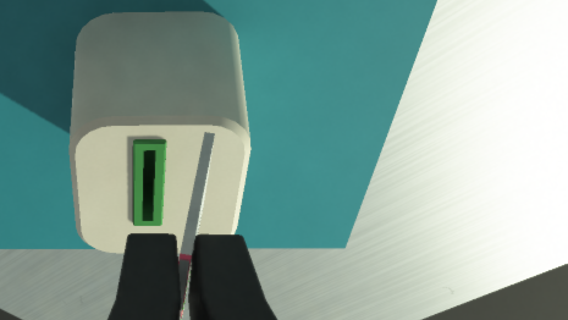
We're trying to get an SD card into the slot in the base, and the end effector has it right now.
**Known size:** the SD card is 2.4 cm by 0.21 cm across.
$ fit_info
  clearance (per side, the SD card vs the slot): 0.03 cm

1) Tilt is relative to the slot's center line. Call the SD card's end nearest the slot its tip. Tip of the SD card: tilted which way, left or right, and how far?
11° to the right

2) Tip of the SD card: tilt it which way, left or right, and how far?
11° to the left

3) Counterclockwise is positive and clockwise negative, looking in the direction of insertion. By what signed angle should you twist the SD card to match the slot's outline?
+2°

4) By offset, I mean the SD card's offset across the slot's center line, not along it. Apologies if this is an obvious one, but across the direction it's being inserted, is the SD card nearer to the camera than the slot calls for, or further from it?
nearer

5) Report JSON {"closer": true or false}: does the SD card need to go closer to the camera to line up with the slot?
{"closer": false}

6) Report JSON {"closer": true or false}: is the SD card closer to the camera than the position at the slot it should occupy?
{"closer": true}

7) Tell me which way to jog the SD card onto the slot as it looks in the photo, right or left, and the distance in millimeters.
Left, 12.4 millimeters
